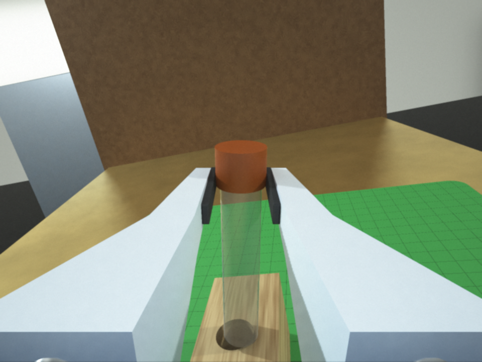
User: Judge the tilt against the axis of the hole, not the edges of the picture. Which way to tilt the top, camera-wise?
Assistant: Away from the camera.
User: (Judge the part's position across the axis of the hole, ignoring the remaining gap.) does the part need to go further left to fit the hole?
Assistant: yes
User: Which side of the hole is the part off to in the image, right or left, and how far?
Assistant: Right, 2.7 mm
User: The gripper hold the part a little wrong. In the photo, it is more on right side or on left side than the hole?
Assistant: Right side
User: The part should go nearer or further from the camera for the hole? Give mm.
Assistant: Further, 2.8 mm.
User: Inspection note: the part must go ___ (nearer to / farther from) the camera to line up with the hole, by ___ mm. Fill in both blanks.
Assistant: Farther from, 2.8 mm
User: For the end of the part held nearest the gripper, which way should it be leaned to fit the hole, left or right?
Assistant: left
